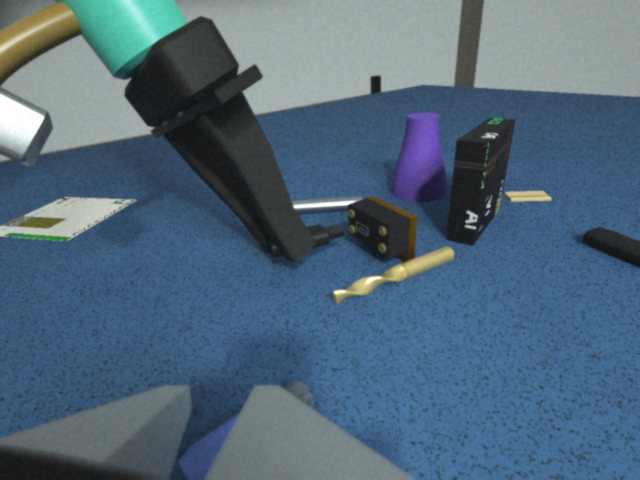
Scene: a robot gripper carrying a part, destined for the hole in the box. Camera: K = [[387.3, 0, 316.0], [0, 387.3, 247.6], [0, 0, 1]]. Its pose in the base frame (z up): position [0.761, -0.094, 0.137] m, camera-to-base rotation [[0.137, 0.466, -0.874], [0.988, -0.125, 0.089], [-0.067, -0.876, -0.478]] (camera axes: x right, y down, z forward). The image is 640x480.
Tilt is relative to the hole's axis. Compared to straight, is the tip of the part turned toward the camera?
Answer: Yes
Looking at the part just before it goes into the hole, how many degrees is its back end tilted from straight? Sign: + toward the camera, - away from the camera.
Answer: -7°
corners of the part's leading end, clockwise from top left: [336, 223], [344, 230], [344, 236], [336, 229]
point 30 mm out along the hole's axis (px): [324, 241]
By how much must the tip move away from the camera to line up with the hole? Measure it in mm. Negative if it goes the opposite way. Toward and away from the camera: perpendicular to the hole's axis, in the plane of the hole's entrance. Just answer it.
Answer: -8.4
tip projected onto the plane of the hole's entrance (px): [354, 225]
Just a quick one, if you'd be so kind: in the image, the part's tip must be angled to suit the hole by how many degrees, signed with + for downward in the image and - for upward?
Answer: -4°
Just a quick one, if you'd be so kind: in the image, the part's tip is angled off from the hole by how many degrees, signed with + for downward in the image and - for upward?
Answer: +4°
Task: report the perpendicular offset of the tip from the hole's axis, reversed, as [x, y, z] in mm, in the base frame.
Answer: [8.5, 3.5, 0.9]
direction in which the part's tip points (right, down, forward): [0.93, -0.23, 0.30]
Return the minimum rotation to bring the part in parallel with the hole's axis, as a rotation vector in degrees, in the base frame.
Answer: [0, 0, 8]
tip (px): [340, 230]
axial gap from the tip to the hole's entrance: 11.7 mm
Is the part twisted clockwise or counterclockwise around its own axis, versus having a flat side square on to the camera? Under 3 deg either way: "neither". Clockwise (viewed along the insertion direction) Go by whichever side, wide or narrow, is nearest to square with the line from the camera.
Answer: clockwise
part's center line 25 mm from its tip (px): [306, 238]
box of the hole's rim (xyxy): [356, 222, 367, 235]
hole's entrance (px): [362, 228]
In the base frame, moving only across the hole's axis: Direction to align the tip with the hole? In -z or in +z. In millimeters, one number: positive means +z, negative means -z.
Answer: +0.9
